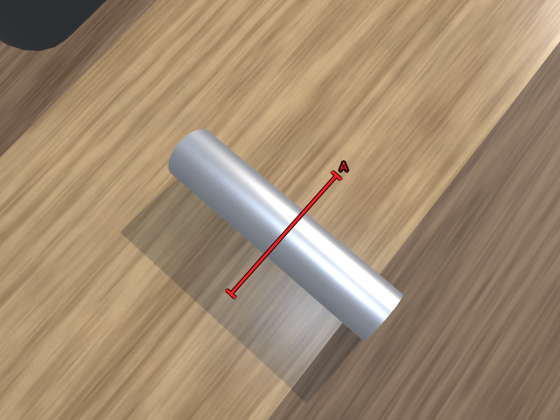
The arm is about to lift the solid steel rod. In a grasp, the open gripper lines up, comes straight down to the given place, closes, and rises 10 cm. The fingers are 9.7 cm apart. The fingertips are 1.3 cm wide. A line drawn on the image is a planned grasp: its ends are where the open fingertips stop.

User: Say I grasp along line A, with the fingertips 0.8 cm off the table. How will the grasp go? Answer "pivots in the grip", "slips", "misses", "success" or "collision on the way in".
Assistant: success
